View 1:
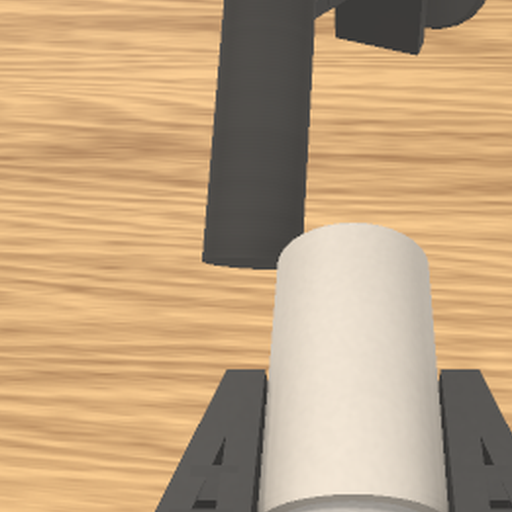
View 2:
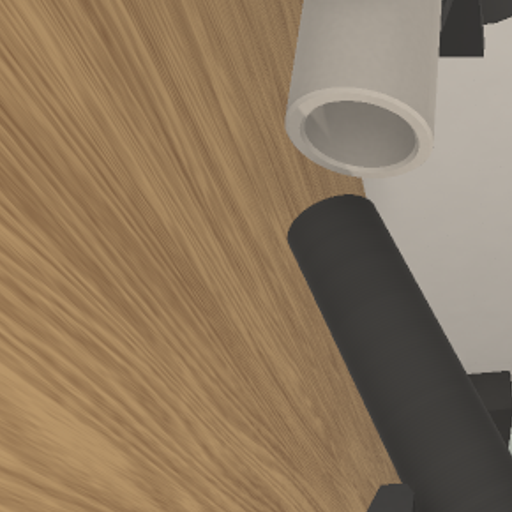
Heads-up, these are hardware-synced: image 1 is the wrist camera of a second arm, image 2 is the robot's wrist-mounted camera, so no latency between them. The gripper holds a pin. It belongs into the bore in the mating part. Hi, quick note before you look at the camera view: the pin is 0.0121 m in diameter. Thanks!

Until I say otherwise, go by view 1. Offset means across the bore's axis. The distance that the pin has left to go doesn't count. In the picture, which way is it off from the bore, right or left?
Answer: left

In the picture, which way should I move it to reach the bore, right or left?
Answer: right

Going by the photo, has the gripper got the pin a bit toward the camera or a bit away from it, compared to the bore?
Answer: A bit away from the camera, 6.9 mm.

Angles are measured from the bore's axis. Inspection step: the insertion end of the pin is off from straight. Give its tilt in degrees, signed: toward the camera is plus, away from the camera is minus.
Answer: -28.9°

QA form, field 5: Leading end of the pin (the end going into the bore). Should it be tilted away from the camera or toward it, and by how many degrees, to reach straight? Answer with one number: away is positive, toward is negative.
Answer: -28.9°
